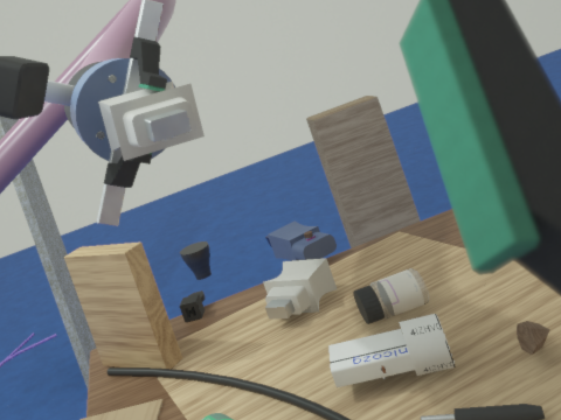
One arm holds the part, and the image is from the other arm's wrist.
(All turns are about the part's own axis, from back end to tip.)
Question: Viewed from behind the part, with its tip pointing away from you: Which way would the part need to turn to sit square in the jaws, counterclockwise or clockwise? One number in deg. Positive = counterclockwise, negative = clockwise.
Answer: 26.5
